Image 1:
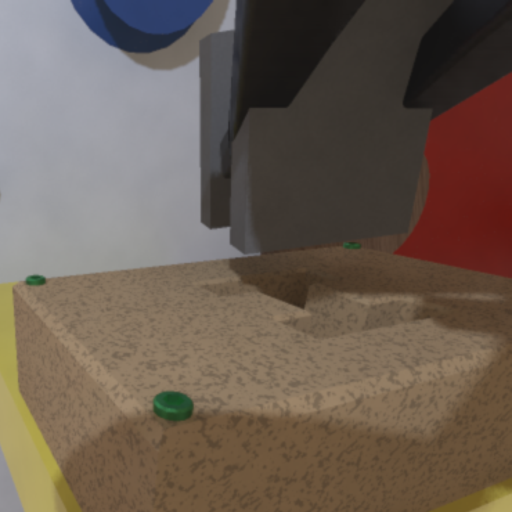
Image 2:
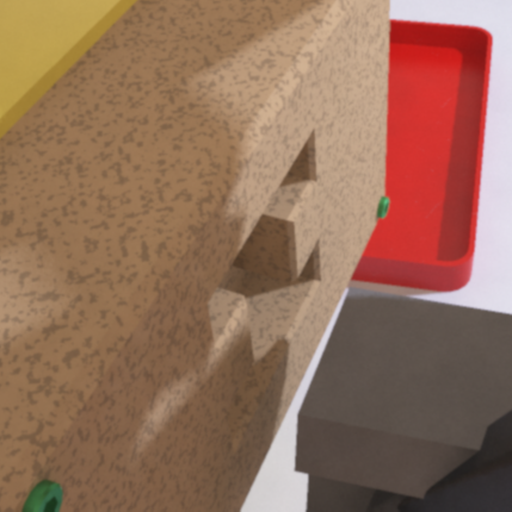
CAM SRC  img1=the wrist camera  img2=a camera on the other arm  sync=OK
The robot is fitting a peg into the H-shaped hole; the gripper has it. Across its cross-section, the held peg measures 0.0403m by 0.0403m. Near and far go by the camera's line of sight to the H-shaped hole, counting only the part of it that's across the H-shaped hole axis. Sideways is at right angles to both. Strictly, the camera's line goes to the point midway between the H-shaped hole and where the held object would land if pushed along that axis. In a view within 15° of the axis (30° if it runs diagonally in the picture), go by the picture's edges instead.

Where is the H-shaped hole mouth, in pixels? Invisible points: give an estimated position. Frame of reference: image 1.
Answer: (311, 295)

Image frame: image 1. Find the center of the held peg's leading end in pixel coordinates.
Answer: (288, 226)

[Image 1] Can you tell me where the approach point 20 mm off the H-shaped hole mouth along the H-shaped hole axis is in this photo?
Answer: (328, 213)

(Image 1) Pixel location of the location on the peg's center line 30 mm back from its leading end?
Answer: (297, 113)

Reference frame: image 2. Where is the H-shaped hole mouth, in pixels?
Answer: (274, 290)

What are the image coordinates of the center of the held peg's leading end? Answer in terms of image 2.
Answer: (320, 436)

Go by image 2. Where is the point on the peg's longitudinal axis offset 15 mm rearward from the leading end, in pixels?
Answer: (401, 452)

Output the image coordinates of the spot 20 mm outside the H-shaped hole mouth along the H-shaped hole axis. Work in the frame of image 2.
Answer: (380, 321)

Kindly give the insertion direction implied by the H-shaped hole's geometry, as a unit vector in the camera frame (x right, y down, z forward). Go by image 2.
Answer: [-0.93, -0.23, 0.29]

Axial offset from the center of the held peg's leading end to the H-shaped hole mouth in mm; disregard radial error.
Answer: 13.0 mm

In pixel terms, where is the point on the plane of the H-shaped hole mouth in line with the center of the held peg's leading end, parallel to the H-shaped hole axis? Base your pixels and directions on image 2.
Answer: (255, 414)

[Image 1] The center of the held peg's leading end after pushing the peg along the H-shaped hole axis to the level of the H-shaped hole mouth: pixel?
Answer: (280, 269)

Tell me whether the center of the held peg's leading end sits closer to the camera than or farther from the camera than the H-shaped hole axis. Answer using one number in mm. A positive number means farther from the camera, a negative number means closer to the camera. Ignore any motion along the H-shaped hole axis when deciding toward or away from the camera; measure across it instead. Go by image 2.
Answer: 12.4

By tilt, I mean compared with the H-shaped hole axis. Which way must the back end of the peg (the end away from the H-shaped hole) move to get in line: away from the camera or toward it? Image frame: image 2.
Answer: Toward it

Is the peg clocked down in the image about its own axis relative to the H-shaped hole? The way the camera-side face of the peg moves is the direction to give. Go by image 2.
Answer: no

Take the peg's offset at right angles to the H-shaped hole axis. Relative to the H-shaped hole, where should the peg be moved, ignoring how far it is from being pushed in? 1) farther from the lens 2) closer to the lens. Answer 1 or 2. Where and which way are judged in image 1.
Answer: 2

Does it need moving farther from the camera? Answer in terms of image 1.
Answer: No.
